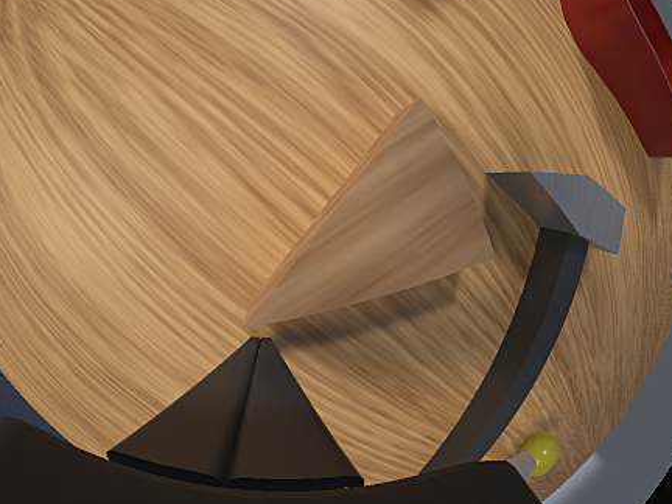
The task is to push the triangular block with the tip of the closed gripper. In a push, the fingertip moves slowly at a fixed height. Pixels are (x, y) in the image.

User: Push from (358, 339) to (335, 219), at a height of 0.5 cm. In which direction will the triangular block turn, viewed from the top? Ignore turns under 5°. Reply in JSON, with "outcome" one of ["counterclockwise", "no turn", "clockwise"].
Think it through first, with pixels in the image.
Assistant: In the image, it goes mostly up.
The center of mass is at (387, 225). Projected to the push's height, it's at (382, 222).
The push's line passes left of the center of mass.
Pushing up, left of the center of mass, turns it clockwise.
Answer: {"outcome": "clockwise"}
